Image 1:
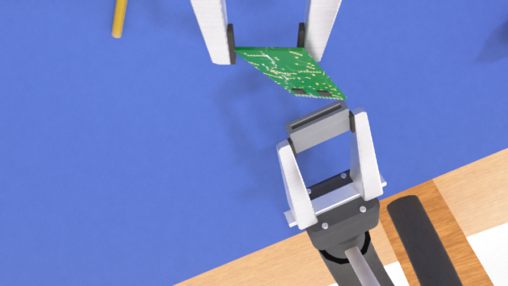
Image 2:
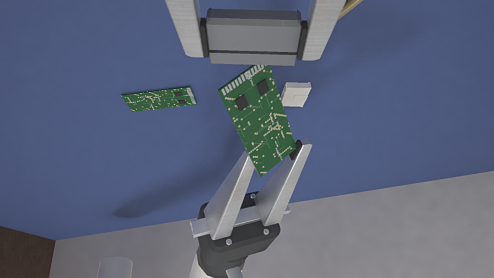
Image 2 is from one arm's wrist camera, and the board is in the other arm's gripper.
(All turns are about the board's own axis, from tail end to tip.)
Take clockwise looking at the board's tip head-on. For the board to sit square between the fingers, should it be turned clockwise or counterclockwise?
clockwise
